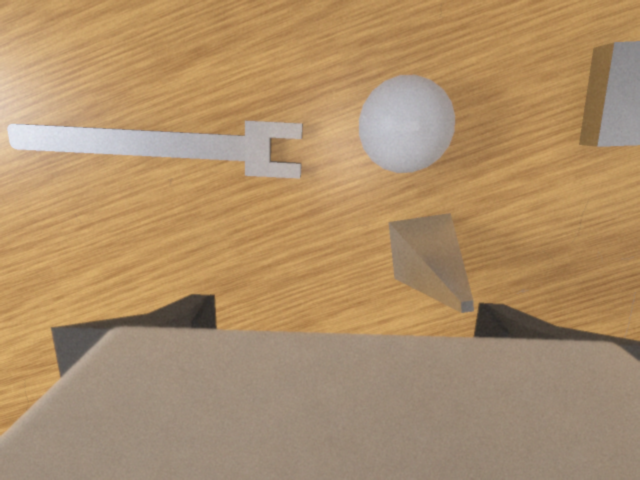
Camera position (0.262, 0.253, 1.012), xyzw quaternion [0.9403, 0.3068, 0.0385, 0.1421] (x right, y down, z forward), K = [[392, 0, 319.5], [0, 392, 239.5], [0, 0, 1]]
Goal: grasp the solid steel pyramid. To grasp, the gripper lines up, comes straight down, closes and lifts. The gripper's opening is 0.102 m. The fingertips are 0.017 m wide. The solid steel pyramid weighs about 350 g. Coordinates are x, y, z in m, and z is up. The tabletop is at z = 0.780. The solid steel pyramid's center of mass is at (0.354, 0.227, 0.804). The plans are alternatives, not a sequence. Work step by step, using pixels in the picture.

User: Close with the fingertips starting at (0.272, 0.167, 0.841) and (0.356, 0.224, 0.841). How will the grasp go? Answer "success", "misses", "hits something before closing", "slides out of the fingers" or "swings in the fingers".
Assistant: Open fingertips: (235, 287) and (451, 293)
Their height above the table: 0.061 m
Way in: a finger hits the solid steel pyramid at (466, 311).
Answer: hits something before closing

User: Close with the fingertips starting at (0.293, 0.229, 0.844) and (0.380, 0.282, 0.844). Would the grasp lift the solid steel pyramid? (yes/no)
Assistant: Open fingertips: (351, 209) and (582, 229)
Their height above the table: 0.064 m
Way in: clear.
Between the pads: nothing. They close 0.017 m to the side of it.
Answer: no

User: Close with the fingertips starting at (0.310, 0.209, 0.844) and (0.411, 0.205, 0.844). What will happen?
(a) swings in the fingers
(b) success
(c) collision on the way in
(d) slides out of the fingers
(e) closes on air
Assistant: Open fingertips: (353, 265) and (510, 385)
Their height above the table: 0.064 m
Way in: clear.
Between the pads: nothing. They close 0.003 m to the side of it.
Answer: e
